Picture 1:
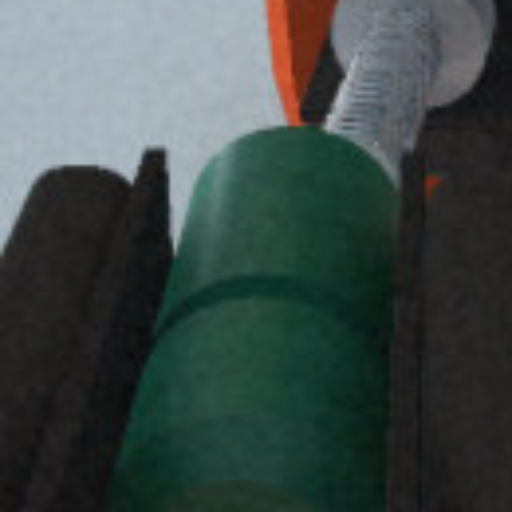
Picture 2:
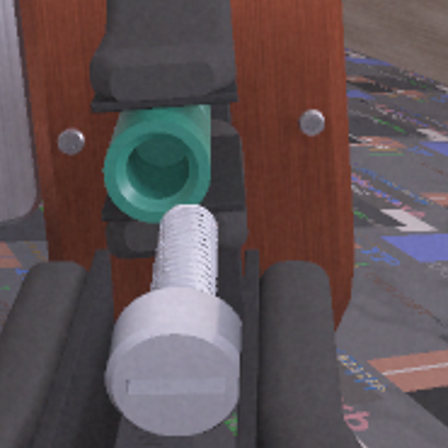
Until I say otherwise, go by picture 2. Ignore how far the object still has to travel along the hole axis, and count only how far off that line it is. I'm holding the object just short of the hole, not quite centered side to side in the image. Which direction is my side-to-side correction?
Leftward.

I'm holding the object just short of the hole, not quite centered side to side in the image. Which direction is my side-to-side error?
Rightward.

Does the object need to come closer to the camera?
Yes.

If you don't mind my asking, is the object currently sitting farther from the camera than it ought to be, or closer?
farther

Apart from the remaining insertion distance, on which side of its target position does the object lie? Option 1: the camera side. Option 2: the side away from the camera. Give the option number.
2

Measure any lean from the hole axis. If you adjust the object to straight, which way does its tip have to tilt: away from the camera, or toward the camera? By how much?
Away from the camera, 11 degrees
